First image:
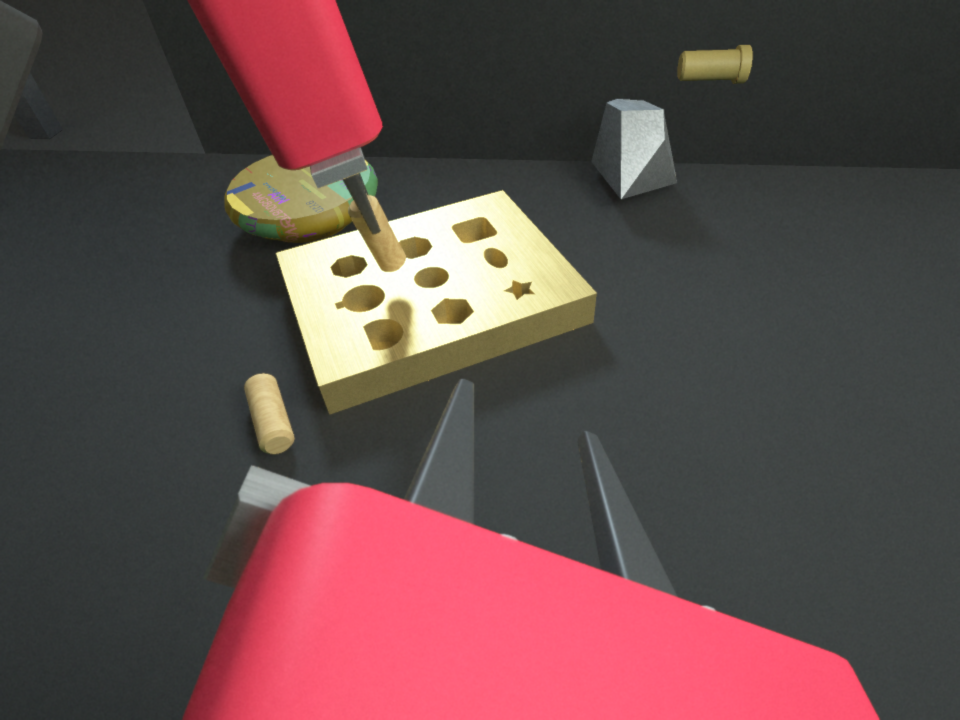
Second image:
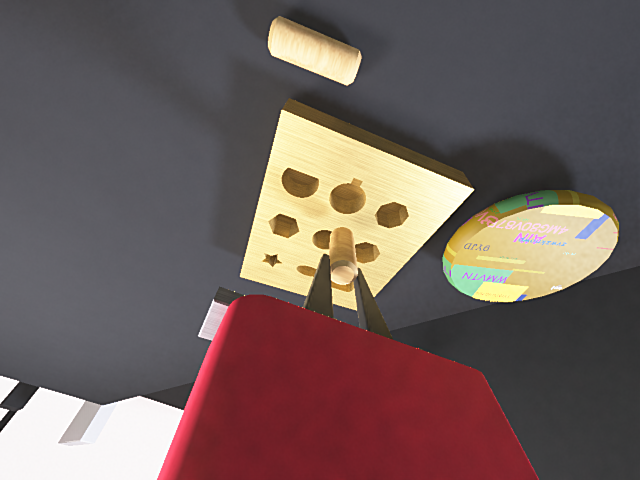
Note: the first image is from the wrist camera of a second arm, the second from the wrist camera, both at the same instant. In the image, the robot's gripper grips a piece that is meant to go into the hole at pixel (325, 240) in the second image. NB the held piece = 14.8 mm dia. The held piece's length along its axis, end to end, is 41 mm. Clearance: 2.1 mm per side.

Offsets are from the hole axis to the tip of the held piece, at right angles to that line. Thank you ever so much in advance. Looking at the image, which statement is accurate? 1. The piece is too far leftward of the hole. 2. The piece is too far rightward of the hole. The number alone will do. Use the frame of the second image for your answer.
2
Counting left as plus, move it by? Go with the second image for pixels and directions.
11 mm
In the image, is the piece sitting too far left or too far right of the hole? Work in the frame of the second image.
Right
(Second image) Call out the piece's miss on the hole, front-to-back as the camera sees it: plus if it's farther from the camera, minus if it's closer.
-15 mm
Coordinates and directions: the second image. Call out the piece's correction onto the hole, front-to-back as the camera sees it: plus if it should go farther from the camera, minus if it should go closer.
+15 mm
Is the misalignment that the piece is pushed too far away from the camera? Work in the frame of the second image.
No
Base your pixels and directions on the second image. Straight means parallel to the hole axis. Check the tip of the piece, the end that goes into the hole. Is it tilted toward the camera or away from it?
Away from it
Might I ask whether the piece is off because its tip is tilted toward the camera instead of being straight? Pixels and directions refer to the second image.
No
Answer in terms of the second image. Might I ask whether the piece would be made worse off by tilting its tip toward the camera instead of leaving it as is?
No
